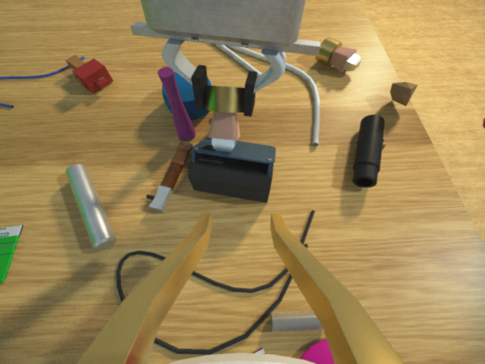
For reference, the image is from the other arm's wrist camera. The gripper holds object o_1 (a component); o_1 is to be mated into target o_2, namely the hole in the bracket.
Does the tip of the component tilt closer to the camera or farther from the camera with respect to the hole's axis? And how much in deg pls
closer, 1°
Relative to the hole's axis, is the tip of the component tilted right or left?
right
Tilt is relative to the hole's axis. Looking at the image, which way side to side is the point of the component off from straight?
Right
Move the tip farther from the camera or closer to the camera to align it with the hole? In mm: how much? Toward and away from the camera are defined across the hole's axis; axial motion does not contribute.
Unclear from this view: somewhere between 6.0 mm closer and 10.0 mm farther. I'd look again from closer, or from another side.
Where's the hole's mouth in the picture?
(216, 148)
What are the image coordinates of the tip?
(224, 150)
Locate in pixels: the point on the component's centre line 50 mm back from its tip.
(226, 95)
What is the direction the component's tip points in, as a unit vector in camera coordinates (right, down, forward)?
[-0.07, 0.93, 0.37]
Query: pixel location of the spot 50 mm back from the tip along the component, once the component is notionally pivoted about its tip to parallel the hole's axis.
(228, 95)
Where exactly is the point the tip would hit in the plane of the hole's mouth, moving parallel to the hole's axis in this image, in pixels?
(224, 151)
